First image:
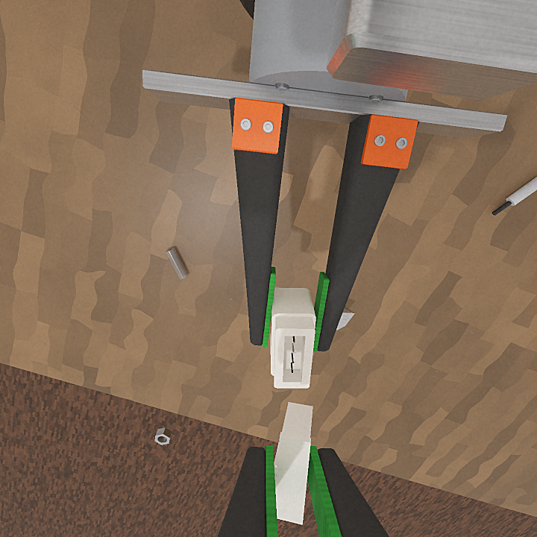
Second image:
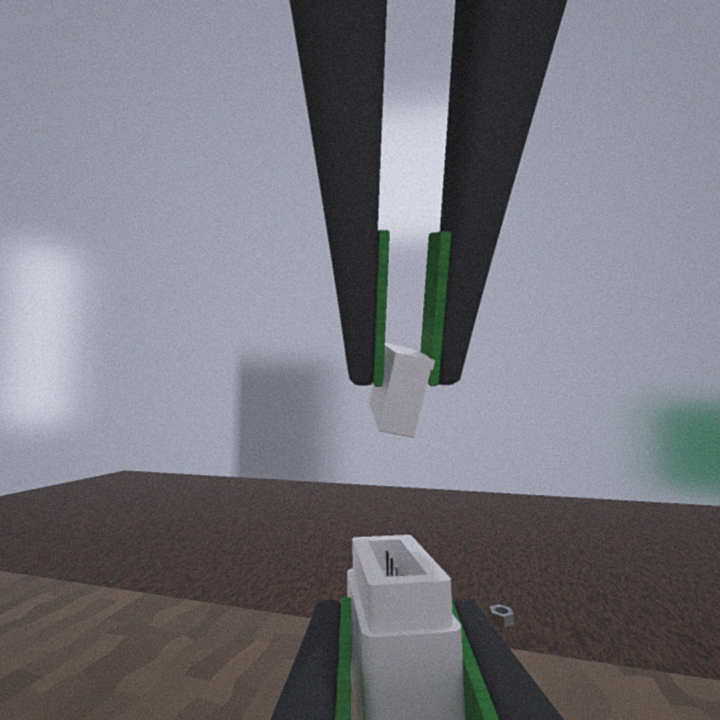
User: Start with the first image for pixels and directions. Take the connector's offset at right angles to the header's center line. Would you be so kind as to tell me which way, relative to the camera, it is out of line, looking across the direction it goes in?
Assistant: Away from the camera
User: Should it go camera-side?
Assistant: Yes.
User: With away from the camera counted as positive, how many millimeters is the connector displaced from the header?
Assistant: 5.7 mm
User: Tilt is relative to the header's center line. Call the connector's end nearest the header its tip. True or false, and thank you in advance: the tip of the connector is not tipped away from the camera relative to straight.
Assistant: False
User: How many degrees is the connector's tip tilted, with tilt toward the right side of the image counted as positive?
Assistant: 9°
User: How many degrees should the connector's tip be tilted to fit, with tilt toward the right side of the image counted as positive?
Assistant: -9°
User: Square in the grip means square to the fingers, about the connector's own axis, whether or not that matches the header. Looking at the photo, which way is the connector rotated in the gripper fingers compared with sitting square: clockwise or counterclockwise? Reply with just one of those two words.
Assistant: clockwise
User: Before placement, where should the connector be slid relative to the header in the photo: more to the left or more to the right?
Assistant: It should be slid more to the right.
